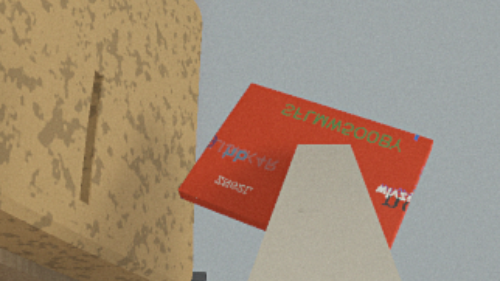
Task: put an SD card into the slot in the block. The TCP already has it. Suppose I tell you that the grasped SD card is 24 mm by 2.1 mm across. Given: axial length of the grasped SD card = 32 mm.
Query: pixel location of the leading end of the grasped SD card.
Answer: [216, 136]
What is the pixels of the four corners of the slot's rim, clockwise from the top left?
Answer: [96, 69], [103, 76], [89, 204], [80, 199]
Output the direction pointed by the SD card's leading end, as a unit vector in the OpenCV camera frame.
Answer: [-0.92, -0.30, 0.24]
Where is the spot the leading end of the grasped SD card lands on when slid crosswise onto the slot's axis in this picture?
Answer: [212, 112]
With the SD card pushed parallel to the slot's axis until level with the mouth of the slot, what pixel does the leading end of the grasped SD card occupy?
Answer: [95, 156]
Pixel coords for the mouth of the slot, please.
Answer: [91, 134]
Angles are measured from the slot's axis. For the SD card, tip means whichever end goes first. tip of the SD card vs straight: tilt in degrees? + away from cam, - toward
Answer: +6°
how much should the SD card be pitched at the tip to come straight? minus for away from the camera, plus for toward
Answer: +6°
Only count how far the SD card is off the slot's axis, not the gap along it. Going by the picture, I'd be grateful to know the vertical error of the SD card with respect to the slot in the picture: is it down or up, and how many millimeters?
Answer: Down, 3.9 mm
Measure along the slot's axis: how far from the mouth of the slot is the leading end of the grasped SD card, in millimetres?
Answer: 23.0 mm
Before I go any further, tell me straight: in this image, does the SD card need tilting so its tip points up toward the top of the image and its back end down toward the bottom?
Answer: No
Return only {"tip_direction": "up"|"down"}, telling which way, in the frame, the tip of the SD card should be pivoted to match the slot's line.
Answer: {"tip_direction": "down"}
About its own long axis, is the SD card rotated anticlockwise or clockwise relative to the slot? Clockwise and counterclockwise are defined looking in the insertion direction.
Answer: Clockwise
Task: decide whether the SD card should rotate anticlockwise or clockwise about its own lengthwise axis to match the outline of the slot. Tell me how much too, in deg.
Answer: Anticlockwise, 18°
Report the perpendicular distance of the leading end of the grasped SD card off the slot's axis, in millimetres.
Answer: 3.9 mm
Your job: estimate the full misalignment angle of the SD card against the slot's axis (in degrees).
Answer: 26°
